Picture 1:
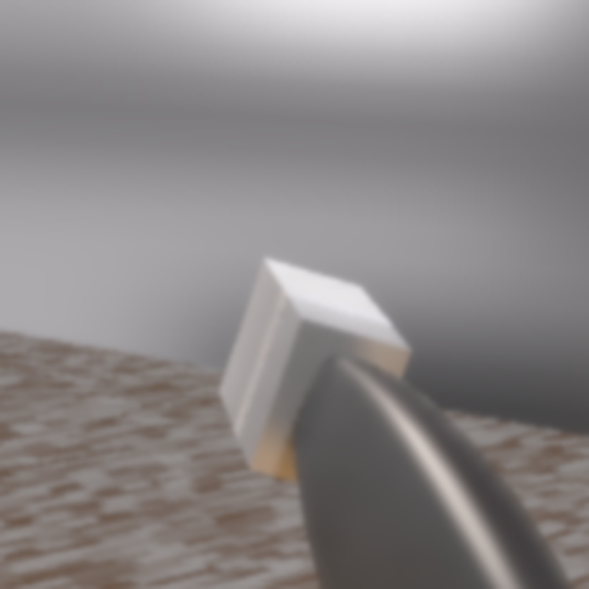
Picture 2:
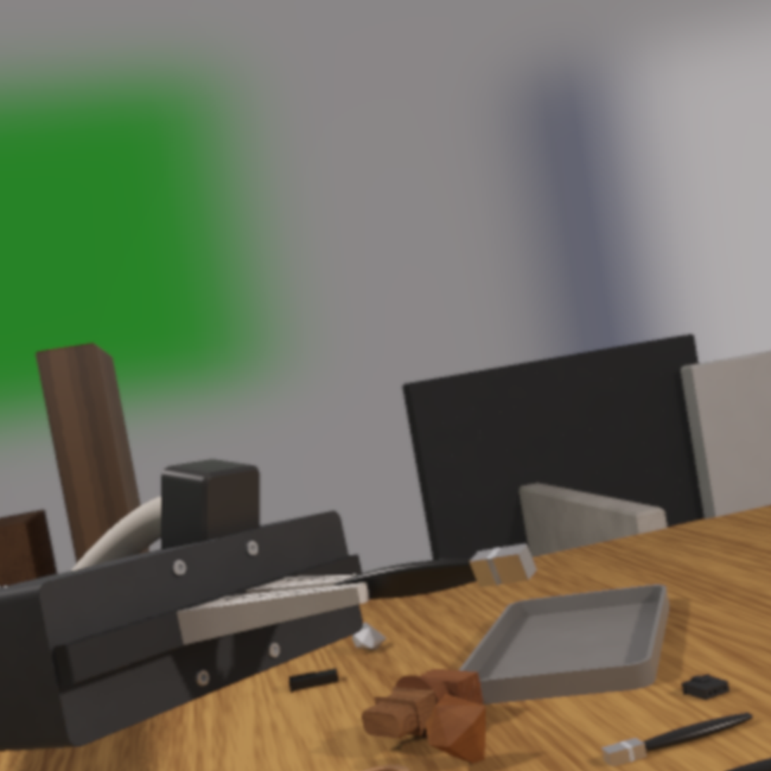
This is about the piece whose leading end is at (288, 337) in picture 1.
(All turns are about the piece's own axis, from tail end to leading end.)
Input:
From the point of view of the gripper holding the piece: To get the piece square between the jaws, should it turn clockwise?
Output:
no
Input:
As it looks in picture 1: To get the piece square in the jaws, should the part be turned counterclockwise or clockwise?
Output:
counterclockwise
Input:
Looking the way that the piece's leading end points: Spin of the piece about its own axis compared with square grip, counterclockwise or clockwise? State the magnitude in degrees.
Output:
17 degrees clockwise
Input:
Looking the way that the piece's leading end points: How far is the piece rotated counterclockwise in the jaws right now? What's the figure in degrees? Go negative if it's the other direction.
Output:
-17
